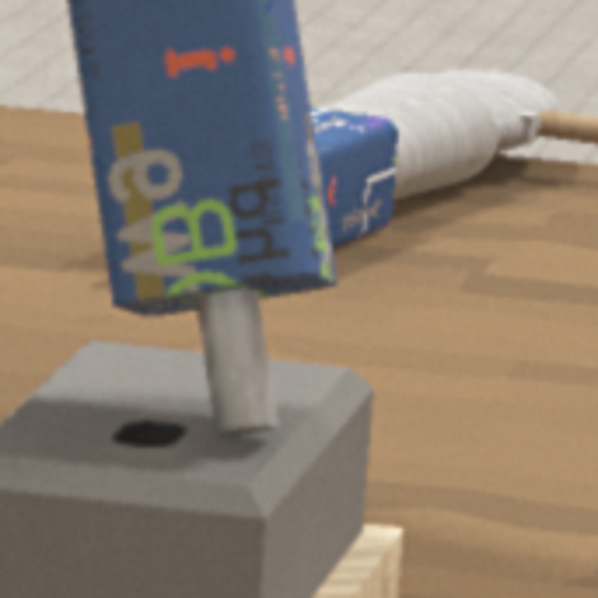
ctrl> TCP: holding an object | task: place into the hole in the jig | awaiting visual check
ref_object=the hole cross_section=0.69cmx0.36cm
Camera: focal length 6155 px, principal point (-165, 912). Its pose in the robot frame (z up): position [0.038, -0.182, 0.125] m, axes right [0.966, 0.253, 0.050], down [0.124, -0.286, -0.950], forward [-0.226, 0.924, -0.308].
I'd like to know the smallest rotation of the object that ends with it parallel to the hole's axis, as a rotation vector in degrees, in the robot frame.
[14, 15, 0]
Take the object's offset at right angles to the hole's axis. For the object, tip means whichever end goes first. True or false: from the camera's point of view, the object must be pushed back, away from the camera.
True
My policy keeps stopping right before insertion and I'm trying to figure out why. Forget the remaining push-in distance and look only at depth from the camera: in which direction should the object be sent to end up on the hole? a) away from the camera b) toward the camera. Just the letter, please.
a
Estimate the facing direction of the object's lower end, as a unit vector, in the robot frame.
[0.26, -0.23, -0.94]
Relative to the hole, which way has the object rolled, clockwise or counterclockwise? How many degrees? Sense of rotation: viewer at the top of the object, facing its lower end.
Counterclockwise, 4 deg
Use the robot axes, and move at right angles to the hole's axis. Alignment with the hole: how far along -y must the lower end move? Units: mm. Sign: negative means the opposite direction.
-1.1
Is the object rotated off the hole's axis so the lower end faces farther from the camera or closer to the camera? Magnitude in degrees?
Closer, 17 deg
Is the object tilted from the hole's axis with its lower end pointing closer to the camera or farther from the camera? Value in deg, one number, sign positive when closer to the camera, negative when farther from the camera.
17
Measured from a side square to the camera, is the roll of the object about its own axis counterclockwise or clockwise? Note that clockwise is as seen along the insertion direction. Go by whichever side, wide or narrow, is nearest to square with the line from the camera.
Clockwise
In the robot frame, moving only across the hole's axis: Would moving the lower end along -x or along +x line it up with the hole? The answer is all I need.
-x
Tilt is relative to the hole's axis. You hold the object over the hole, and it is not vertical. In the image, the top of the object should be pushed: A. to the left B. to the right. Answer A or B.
B
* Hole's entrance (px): (149, 434)
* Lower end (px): (247, 430)
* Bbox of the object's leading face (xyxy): [215, 425, 278, 436]
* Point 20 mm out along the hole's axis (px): (172, 96)
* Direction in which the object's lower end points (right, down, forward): [0.15, 0.99, 0.01]
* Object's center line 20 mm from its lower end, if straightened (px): (271, 90)
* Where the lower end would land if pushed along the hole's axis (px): (245, 448)
